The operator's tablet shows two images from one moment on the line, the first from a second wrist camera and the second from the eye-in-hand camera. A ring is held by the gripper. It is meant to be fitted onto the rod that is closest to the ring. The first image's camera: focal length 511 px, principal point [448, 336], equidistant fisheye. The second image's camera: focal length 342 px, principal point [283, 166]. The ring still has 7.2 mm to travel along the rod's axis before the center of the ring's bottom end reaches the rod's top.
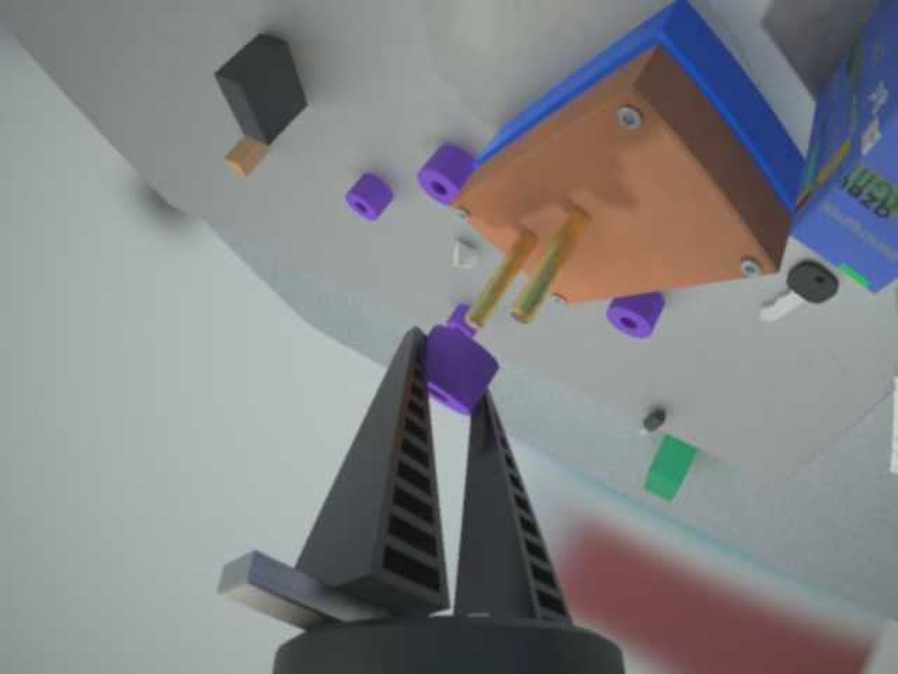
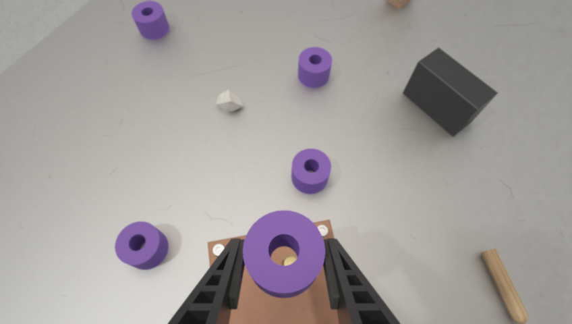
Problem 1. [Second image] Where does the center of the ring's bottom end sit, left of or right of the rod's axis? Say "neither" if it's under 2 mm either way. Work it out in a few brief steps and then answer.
Leading end at [283, 260], rod at [291, 263]
Gap along the axis ≈ 7.2 mm
Pushed straight on, it lands at [283, 263]
Its miss has a component of 7.3 px left
Scale that way ≈ 2.71 px/mm
Offset = 7.3 / 2.71 = 2.7 mm
So: Left
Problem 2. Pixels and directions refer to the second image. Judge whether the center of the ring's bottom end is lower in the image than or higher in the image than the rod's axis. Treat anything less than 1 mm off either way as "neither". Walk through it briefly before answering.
Leading end at [283, 260], rod at [291, 263]
Gap along the axis ≈ 7.2 mm
Pushed straight on, it lands at [283, 263]
Its miss has a component of 0.3 px up in the image
Scale that way ≈ 2.78 px/mm
Offset = 0.3 / 2.78 = 0.1 mm
So: neither
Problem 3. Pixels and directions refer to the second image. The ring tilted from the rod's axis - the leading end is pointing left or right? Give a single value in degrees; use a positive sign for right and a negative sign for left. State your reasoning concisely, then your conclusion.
Leading end at [283, 260]
10 mm back along its center line: [283, 254]
If it were straight, that would be at [283, 254]
The difference has a component of 0.0 px right
At about 3.09 px/mm, that's 0.0 / 3.09 = 0.0 mm
Its tail end leans asin(0.0 / 10) = 0° that way
So: 0
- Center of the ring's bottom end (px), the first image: [466, 347]
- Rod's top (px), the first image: [472, 324]
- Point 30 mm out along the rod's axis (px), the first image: [421, 403]
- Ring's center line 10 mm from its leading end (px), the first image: [449, 373]
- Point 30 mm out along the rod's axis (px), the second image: [293, 246]
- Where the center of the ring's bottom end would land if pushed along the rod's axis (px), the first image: [477, 329]
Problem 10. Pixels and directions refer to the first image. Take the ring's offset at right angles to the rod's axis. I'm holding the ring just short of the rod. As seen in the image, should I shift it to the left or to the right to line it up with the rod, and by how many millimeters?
To the left, 2.3 mm
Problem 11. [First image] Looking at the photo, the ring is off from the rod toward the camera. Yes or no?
No
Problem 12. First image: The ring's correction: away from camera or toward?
Toward the camera.
